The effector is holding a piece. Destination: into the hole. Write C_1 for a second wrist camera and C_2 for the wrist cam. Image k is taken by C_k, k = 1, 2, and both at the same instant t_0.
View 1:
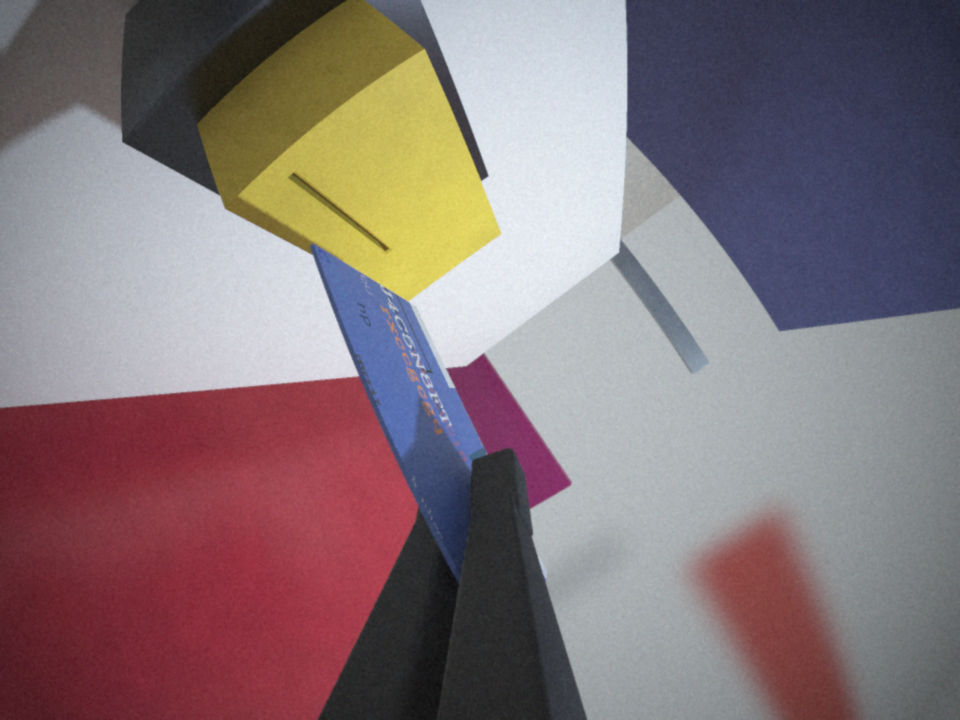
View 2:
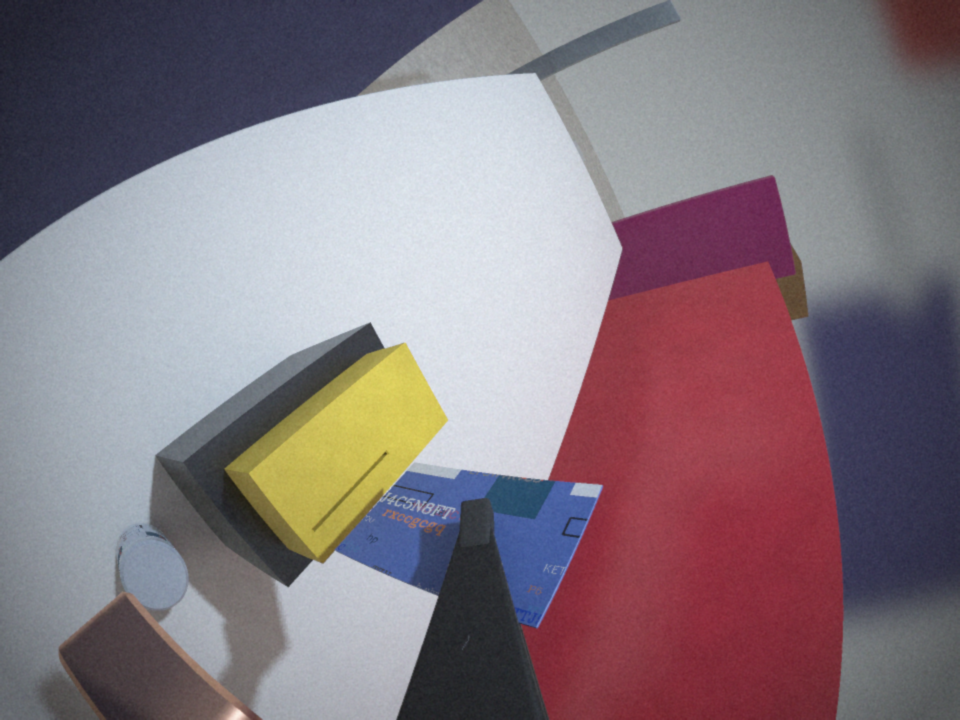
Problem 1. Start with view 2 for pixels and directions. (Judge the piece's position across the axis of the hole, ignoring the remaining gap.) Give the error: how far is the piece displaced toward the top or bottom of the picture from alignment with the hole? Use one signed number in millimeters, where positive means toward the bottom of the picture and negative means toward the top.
+5 mm

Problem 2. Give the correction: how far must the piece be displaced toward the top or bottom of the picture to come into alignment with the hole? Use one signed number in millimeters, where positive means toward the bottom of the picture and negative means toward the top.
-5 mm

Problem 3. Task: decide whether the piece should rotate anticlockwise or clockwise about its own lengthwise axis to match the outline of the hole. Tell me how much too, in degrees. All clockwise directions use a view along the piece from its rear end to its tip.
0°

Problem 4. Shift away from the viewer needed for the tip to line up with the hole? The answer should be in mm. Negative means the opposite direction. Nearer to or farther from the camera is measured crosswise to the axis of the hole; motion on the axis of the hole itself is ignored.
3

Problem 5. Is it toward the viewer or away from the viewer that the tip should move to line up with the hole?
Away

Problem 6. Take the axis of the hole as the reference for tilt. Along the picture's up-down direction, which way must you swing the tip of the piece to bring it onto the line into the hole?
Downward

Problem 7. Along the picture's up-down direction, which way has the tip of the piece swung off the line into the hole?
Upward

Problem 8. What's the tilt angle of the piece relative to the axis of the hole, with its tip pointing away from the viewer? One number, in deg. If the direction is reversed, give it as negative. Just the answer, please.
-4

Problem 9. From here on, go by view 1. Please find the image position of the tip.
[375, 282]

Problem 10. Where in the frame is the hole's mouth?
[349, 221]

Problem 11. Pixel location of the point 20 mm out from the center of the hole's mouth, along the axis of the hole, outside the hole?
[383, 276]

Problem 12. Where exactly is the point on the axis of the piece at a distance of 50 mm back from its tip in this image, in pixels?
[467, 481]

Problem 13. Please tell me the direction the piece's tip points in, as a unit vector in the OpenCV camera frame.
[-0.44, -0.88, 0.18]

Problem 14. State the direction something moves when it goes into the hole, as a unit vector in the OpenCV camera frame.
[-0.55, -0.82, 0.16]

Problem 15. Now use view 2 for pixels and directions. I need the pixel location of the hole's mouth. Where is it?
[352, 489]

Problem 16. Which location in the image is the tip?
[376, 504]

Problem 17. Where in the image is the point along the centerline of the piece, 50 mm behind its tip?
[475, 530]

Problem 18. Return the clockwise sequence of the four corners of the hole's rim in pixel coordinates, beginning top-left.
[385, 452], [387, 455], [316, 531], [313, 528]

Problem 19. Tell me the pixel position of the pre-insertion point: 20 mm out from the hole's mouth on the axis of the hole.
[378, 492]

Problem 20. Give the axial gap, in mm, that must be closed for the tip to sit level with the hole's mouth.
23 mm

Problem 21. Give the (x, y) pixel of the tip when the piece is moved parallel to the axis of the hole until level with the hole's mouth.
[346, 499]

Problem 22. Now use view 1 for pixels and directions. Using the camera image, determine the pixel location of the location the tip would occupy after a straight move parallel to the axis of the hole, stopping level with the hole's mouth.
[335, 216]
